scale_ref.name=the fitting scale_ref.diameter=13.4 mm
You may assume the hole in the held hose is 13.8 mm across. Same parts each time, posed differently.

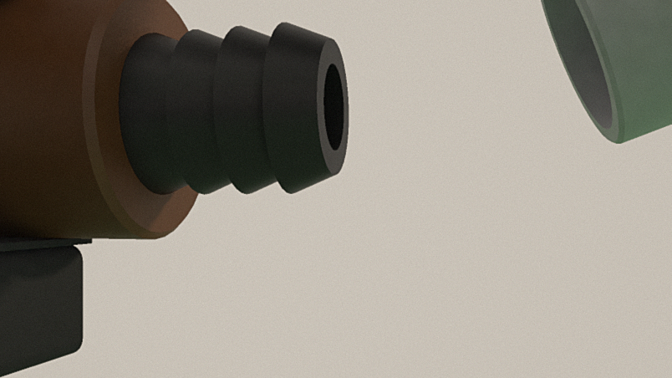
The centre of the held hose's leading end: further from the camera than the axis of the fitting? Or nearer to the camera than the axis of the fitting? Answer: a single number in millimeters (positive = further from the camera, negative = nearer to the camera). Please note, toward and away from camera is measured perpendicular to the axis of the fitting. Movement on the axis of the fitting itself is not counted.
5.2
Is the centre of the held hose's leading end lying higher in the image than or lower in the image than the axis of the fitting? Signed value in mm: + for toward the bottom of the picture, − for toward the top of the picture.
-3.7
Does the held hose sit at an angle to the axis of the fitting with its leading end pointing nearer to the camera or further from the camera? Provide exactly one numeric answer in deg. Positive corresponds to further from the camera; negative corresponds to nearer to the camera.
-5
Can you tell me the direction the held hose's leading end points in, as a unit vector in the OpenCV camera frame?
[-0.89, 0.36, 0.26]

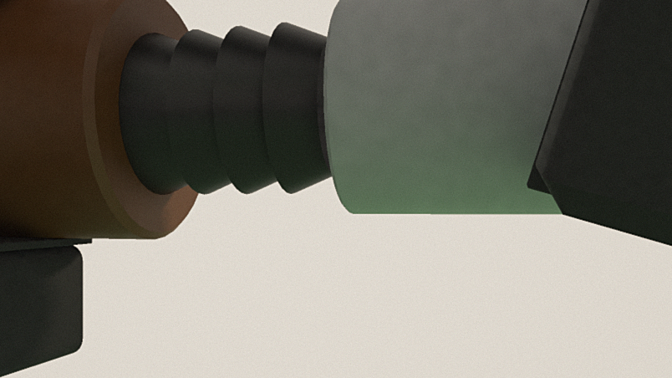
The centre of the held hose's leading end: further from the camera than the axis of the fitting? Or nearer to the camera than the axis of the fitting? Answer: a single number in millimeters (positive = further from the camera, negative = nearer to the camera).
0.0
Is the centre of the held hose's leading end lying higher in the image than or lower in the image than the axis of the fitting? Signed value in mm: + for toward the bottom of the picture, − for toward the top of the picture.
0.0
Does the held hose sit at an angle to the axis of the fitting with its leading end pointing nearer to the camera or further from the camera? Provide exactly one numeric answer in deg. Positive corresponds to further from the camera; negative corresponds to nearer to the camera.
0
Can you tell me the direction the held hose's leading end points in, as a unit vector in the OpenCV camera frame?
[-0.96, 0.00, 0.29]

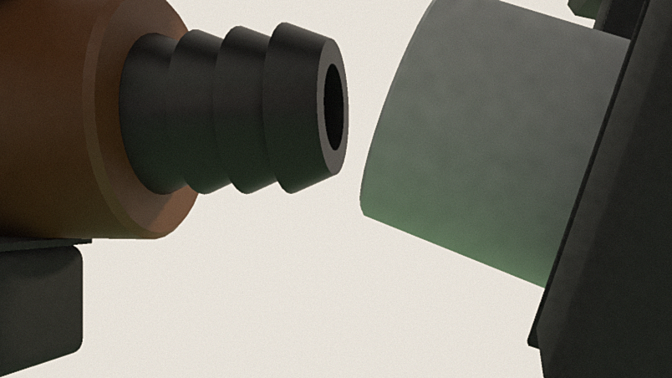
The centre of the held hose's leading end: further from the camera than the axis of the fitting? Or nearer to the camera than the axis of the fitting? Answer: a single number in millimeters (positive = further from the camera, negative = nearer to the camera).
-4.1
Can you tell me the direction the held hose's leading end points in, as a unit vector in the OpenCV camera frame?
[-0.90, -0.37, 0.25]

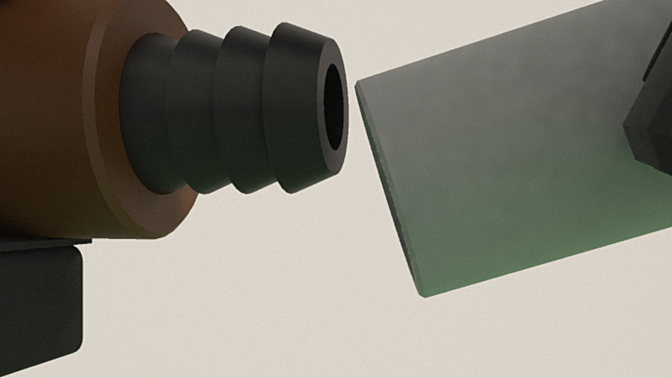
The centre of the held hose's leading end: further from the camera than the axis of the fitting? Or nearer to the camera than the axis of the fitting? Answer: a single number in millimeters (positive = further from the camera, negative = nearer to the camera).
-2.2
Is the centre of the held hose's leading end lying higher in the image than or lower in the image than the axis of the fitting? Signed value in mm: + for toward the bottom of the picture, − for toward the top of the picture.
6.3
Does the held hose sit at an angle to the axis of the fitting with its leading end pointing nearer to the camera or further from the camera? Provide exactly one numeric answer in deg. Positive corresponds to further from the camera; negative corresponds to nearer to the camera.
-12
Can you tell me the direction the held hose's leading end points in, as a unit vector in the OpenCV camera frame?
[-0.95, 0.29, 0.10]

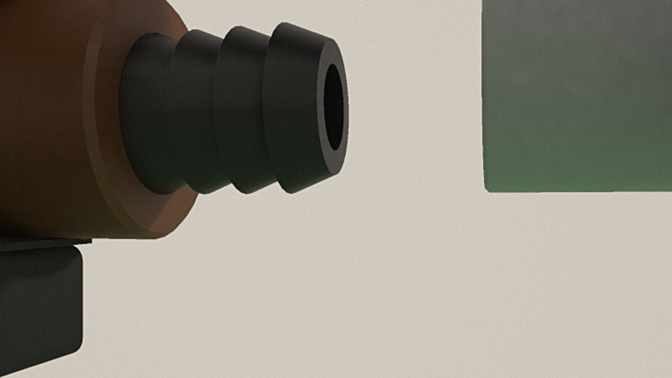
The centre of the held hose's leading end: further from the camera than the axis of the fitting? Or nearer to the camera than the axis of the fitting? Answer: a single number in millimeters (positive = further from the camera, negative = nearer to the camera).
-0.8
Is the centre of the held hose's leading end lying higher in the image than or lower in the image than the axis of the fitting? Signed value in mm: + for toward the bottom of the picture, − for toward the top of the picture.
-1.7
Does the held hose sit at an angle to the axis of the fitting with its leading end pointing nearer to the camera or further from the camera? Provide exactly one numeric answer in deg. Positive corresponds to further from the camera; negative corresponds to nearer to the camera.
0
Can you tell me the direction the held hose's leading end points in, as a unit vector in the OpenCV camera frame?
[-0.96, 0.00, 0.29]
